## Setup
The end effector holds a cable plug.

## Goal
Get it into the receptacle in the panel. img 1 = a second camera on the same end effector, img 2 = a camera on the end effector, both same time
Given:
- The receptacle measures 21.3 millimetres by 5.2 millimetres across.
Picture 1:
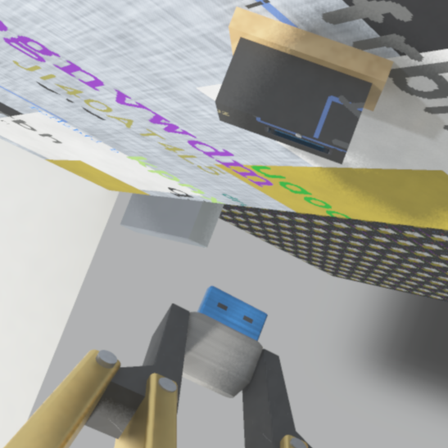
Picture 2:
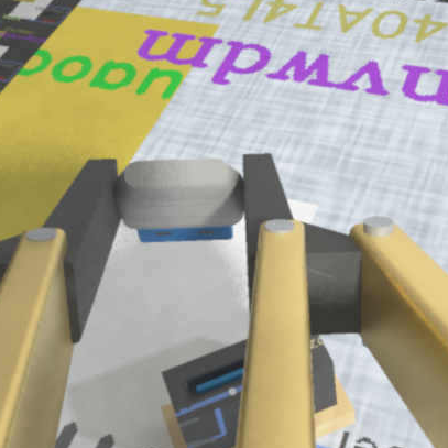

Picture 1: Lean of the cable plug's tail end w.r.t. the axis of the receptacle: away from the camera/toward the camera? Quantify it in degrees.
18° toward
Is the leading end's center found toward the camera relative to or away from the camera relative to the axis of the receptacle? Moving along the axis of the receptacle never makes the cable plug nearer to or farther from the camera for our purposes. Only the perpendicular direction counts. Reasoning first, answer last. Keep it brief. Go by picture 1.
Picture 1: leading end at (237, 301), receptacle at (298, 140)
Picture 2: leading end at (186, 231), receptacle at (225, 375)
Let g be the gap along the axis, d the offset away from picture 1's camera, and s the offset to the right in picture 1
s ≈ 0.2 mm
In picture 1 it looks 53.2 mm out along the axis: 0.95 g + 0.31 d = 53.2
In picture 2 it looks 32.4 mm out along the axis: 0.53 g + 0.85 d - 0.03 s = 32.4
Solving: g = 54.7 mm, d = 4.0 mm
=> Away
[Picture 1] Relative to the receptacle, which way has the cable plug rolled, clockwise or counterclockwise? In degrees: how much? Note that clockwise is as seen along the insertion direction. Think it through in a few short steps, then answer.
Across its leading end, its midline runs from (209, 286) to (265, 315)
Matched to the receptacle, that would run from (207, 289) to (268, 312)
So it's rolled about 19° clockwise
=> 19° clockwise
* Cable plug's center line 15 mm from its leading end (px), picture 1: (220, 343)
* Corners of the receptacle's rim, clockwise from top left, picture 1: (266, 126), (330, 149), (329, 154), (267, 132)
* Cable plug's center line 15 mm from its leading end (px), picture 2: (181, 202)
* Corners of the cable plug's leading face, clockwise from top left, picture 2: (140, 223), (232, 220), (233, 239), (139, 243)
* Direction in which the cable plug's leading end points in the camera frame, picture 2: [0.00, 0.48, 0.88]
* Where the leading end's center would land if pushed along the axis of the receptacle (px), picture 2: (221, 363)
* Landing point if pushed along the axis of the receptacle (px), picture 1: (297, 144)
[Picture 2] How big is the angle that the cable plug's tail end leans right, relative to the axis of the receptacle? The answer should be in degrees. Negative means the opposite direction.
2
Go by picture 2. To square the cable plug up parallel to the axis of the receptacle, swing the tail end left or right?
Left
